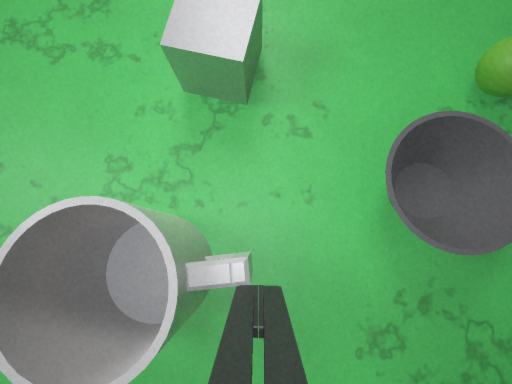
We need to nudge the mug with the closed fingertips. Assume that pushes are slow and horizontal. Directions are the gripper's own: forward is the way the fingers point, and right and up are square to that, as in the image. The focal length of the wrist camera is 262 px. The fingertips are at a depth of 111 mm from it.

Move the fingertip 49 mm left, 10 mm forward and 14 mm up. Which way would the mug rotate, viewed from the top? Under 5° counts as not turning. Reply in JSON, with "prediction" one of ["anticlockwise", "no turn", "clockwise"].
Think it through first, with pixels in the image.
The push goes from (258, 289) to (146, 247).
In the image, it goes mostly left.
The center of mass is at (146, 274). Projected to the push's height, it's at (109, 286).
The push's line passes above the center of mass.
Pushing left, above the center of mass, turns it counterclockwise.
Answer: {"prediction": "anticlockwise"}

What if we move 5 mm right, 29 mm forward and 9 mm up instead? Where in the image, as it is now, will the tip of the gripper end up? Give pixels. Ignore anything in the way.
(269, 233)
